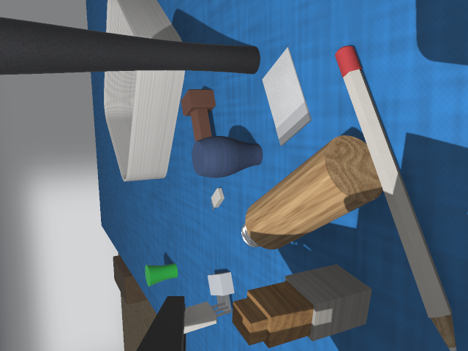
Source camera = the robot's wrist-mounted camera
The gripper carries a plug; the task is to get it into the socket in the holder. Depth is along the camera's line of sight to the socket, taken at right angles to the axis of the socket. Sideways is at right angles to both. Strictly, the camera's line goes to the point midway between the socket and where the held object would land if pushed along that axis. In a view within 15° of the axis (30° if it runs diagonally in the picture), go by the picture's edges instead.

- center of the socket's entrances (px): [240, 322]
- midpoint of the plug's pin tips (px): [228, 307]
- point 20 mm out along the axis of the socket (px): [191, 336]
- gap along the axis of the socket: 5 mm
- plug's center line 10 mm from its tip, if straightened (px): [202, 313]
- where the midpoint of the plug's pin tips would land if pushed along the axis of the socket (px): [241, 303]

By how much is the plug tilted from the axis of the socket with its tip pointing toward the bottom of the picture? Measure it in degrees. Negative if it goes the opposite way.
-3

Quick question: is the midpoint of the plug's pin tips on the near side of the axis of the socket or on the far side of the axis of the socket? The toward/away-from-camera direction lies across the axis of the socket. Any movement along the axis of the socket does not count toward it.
near side

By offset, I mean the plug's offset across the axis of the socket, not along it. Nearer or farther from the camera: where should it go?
farther
